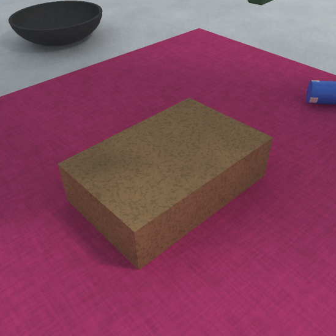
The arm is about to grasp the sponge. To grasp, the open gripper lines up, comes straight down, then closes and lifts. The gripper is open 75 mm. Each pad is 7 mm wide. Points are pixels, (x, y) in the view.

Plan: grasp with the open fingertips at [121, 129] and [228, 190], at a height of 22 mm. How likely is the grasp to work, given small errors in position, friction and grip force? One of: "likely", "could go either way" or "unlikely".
likely
